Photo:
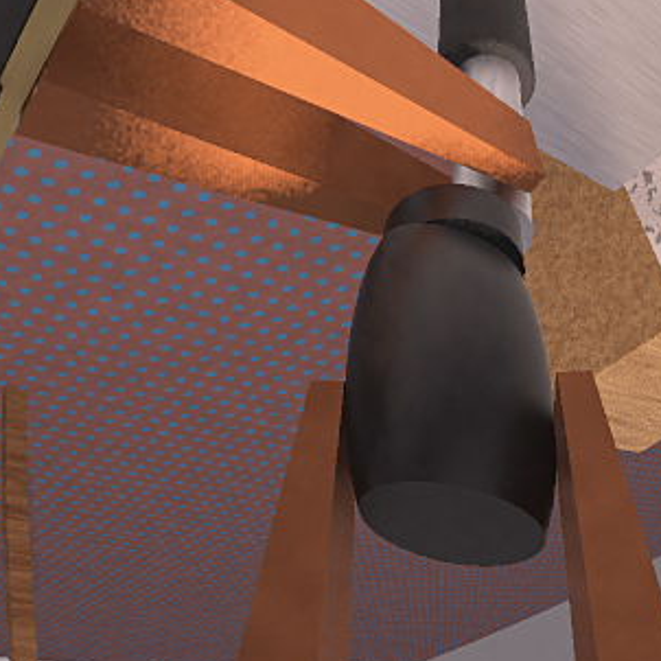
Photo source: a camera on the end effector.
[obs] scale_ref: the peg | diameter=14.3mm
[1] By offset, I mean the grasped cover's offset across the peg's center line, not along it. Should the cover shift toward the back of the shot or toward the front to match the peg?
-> Toward the back
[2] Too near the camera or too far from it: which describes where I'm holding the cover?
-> Too near the camera.
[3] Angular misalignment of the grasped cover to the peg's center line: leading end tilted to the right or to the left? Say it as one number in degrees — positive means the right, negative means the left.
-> -0.7
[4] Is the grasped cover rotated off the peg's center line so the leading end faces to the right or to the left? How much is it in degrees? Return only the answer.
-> 0.7 deg left
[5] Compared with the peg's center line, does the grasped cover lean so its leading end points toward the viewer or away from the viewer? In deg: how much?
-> 0.5 deg toward
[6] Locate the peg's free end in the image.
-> (492, 234)
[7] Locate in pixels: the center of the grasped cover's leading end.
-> (452, 237)
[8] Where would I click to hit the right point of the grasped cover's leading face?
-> (521, 235)
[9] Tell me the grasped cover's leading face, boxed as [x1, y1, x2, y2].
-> [383, 182, 521, 286]
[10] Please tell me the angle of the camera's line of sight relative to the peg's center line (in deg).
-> 40.6
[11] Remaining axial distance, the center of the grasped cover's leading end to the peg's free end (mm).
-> 4 mm
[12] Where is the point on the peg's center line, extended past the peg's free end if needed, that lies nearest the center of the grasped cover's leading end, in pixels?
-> (492, 248)
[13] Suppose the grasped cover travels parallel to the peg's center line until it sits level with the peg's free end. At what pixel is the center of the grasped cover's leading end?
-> (452, 223)
